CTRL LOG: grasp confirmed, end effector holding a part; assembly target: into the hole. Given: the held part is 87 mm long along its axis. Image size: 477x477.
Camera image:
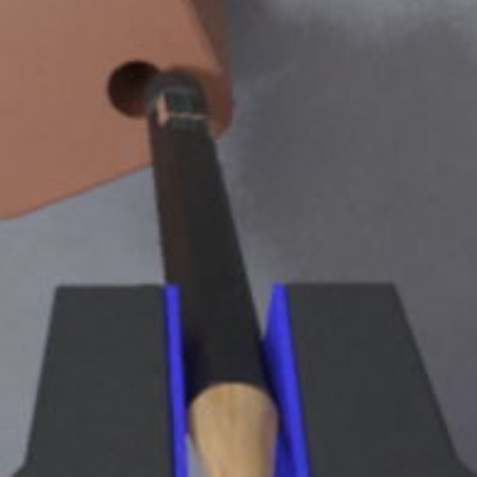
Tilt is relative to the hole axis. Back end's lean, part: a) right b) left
a
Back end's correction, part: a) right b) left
b
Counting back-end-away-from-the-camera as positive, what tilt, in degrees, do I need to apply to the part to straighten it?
1.6 degrees
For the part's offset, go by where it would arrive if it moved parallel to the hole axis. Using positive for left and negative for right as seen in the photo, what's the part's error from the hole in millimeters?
-5.0 mm
